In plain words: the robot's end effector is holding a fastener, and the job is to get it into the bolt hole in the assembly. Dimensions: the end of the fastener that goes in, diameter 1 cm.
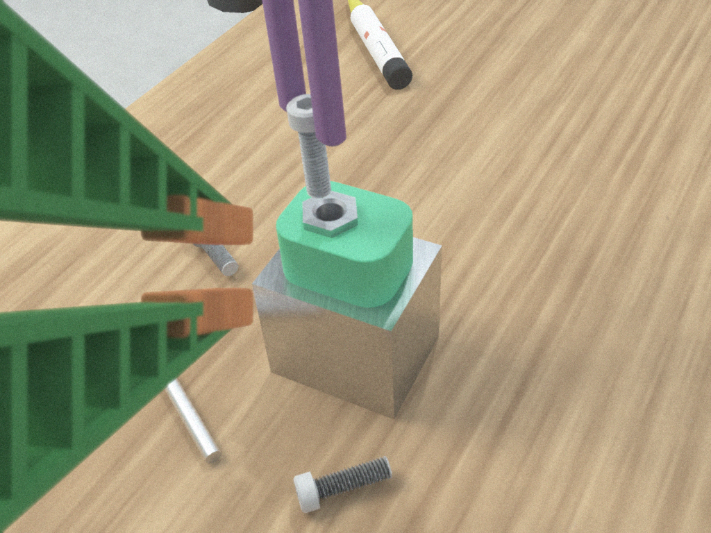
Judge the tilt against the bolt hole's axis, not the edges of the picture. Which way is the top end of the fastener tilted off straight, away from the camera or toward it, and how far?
Away from the camera, 3 degrees

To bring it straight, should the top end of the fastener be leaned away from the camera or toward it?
Lean it 3 degrees toward the camera.

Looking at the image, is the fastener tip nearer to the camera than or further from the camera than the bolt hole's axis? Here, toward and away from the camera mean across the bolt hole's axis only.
Nearer

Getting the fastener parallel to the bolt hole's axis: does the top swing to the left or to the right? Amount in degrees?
Right, 1°

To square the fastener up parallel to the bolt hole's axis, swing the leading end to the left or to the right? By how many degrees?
Left, 1°

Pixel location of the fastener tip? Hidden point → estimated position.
(319, 191)

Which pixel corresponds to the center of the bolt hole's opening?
(329, 209)

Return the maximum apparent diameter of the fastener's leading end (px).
24 px

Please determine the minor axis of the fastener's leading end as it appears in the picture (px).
14 px

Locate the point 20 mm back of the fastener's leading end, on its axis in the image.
(313, 149)

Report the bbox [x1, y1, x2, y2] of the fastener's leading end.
[307, 184, 331, 198]

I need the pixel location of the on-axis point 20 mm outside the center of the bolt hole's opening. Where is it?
(325, 171)

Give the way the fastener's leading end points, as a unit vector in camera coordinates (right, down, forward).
[0.08, 0.73, 0.67]

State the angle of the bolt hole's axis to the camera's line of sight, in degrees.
49°

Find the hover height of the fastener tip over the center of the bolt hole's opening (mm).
11.7 mm

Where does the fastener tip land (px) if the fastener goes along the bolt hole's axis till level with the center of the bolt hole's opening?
(321, 213)
